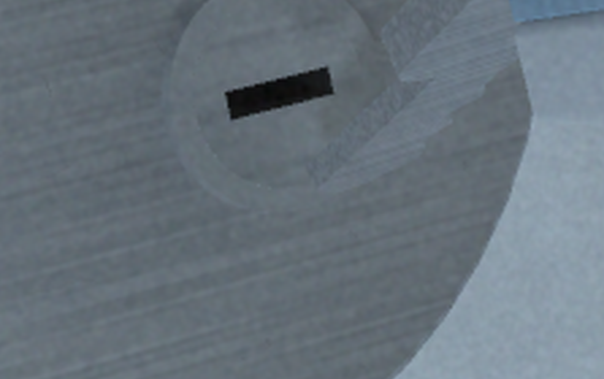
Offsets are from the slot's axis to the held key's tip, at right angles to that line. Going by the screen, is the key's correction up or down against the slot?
The correction is up on the screen.
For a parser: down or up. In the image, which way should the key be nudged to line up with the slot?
up
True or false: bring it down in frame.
False
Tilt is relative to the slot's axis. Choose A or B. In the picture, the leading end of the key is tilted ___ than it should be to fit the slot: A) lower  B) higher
A
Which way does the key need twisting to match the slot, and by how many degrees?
Clockwise, 3°
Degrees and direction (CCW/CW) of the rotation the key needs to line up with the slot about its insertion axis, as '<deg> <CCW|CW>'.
3 CW
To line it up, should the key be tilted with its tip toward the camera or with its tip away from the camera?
Tilt it 4° with its tip toward the camera.
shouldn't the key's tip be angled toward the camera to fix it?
yes
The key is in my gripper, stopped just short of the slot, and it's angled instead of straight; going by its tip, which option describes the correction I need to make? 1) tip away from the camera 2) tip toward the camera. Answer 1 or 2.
2
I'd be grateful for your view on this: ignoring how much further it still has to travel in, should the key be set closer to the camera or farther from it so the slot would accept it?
closer
